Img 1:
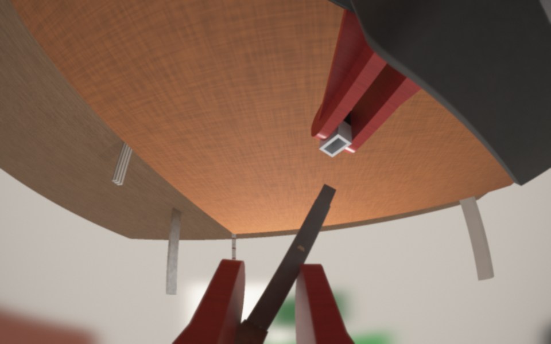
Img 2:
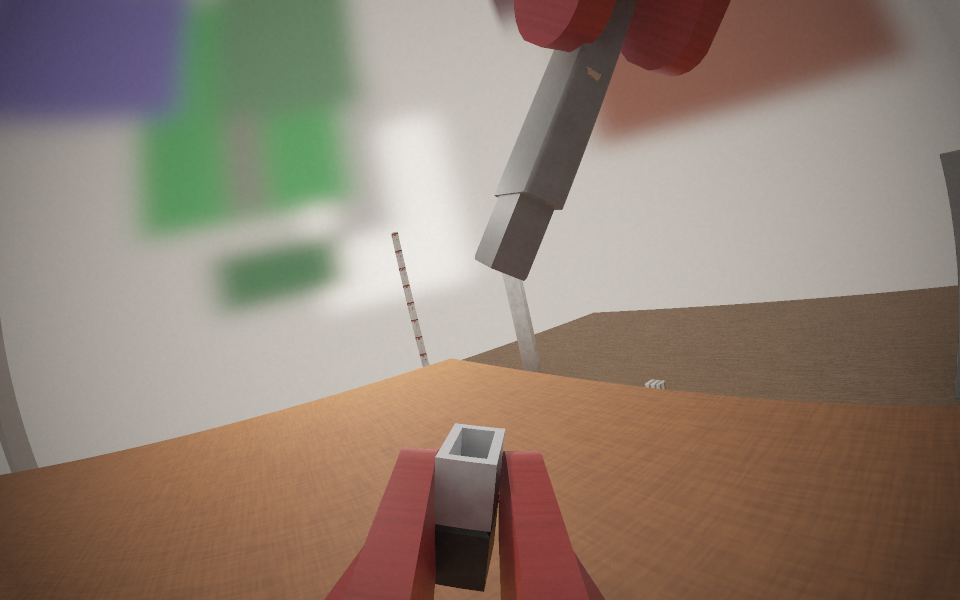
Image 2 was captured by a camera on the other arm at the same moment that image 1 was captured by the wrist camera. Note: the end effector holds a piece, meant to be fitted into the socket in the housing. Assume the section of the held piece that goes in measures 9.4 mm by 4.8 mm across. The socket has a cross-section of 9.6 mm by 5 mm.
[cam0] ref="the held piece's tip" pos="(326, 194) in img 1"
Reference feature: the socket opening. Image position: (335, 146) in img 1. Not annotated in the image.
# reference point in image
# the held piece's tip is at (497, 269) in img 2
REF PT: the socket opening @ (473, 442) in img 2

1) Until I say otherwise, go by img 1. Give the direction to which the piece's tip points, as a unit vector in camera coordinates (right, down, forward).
[0.47, -0.60, 0.65]
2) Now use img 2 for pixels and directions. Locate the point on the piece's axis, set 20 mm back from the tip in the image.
(551, 133)
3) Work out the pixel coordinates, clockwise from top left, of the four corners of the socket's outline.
(462, 427), (495, 431), (487, 458), (448, 454)
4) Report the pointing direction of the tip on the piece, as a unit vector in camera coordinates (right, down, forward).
[-0.37, 0.92, 0.11]
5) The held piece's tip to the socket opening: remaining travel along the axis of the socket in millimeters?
24.0 mm
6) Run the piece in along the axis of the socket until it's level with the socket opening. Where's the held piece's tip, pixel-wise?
(485, 440)
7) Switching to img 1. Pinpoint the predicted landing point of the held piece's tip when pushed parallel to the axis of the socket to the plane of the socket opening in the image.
(330, 145)
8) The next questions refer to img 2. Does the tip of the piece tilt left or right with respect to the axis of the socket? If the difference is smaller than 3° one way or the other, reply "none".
Left
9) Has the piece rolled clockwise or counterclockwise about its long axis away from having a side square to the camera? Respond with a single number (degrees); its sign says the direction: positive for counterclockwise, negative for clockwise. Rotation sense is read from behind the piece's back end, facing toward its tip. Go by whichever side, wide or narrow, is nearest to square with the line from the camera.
18
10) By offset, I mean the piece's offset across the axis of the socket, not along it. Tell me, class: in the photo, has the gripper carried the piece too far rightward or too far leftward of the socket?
It has carried it too far rightward.
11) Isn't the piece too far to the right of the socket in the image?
Yes
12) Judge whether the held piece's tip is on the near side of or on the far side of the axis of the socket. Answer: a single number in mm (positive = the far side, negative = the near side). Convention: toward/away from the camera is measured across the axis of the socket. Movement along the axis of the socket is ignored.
0.9
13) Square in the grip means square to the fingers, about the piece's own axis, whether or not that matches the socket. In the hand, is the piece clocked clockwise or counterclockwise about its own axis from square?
Clockwise
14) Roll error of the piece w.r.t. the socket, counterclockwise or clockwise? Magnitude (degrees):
23° counterclockwise
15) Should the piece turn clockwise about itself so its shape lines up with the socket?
Yes
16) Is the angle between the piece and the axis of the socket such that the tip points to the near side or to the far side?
Far side
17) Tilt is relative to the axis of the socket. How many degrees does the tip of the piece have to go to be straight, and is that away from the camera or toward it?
3°, toward the camera
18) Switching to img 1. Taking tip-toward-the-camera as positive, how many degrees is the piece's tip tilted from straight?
-13 degrees
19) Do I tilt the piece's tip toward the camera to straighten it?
Yes.
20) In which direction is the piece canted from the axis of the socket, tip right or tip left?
Right
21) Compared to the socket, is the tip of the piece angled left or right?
Right.
